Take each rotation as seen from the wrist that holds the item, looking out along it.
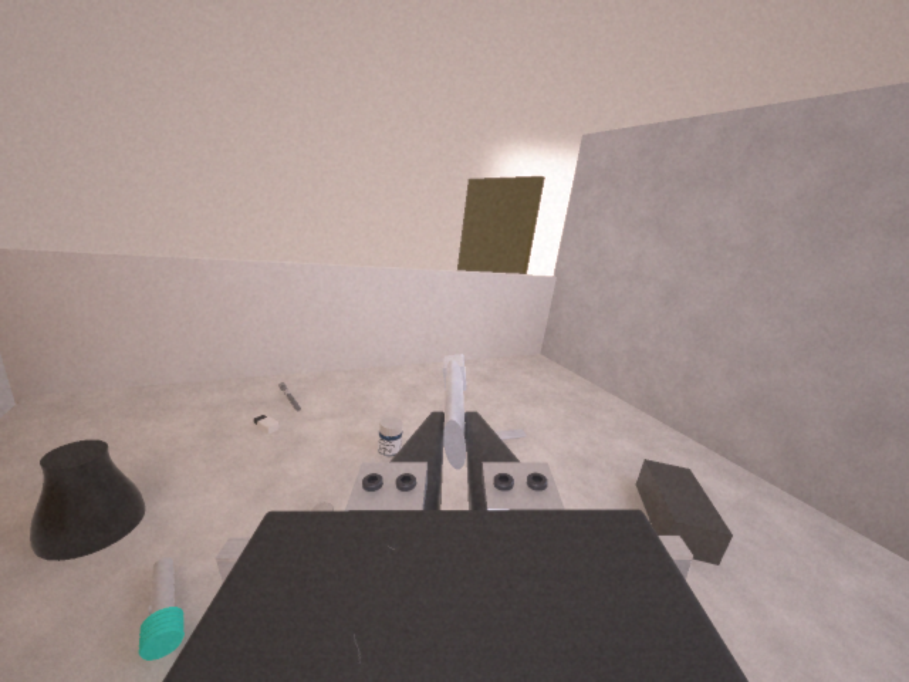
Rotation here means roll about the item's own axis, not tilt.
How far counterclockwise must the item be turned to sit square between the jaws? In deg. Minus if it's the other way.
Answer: -7
